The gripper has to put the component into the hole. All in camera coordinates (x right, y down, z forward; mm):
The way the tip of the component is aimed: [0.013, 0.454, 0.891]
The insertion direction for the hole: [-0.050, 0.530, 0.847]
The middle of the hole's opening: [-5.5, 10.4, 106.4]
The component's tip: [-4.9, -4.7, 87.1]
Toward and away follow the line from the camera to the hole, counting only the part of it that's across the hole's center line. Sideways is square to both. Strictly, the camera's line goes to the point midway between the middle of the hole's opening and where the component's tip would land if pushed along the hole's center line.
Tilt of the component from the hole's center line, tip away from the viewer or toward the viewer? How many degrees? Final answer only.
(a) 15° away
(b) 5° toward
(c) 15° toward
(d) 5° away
d

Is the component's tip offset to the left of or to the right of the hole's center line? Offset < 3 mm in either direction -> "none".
none

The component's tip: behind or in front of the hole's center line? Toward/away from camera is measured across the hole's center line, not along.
behind

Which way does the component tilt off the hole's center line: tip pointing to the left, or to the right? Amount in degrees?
right, 4°
